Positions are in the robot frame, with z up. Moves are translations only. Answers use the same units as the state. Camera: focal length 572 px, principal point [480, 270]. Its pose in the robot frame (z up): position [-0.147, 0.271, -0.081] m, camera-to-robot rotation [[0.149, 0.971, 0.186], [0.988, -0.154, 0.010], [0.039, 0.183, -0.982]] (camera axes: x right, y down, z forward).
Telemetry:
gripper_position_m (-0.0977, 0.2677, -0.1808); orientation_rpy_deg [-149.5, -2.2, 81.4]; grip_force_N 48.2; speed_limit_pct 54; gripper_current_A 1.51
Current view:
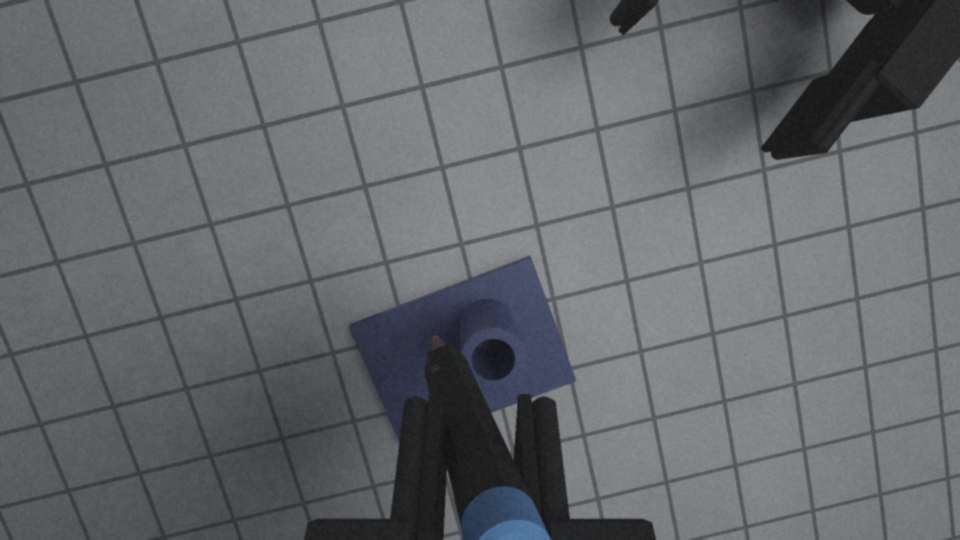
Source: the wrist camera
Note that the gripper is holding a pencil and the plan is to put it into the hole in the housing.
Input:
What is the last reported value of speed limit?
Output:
54%
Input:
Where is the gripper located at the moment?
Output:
(-0.0977, 0.2677, -0.1808)
